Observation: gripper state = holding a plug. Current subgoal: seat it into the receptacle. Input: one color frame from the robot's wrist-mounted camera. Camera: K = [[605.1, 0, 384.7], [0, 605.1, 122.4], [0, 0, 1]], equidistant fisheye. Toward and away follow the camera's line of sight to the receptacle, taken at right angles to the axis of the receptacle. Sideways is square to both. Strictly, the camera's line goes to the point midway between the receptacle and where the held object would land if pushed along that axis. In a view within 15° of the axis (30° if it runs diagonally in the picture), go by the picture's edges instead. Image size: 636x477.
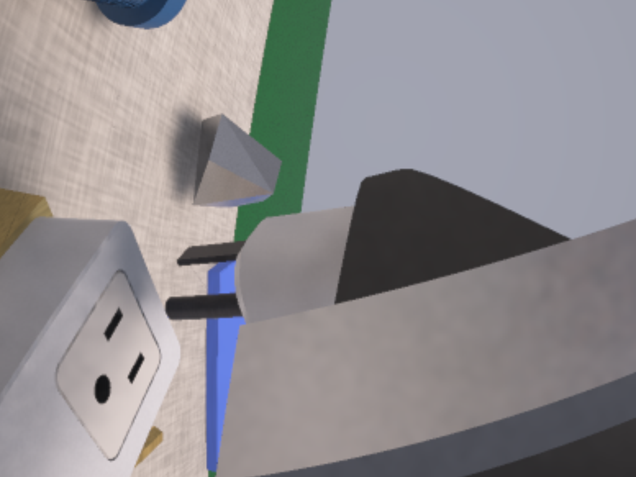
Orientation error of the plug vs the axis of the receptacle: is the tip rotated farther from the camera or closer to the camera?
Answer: Farther
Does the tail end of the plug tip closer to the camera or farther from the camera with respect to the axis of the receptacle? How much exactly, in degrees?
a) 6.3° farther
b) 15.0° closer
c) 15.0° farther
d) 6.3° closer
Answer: d
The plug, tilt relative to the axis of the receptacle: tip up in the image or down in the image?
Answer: Down
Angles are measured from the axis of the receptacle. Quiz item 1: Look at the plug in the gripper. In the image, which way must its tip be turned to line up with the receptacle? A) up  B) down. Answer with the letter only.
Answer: A
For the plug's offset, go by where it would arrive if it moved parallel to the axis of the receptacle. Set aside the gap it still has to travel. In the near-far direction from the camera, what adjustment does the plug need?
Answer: Move it nearer the camera.
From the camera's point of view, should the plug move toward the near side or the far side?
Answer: Toward the near side.
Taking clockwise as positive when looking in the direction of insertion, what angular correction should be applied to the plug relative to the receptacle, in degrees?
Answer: -12.9°
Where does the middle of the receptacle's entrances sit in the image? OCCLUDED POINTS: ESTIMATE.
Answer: [114, 366]
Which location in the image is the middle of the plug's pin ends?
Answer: [182, 294]
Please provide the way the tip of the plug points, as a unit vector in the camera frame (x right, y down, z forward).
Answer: [-0.97, 0.17, 0.19]
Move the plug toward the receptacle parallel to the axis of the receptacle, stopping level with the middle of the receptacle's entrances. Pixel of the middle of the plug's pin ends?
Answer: [154, 292]
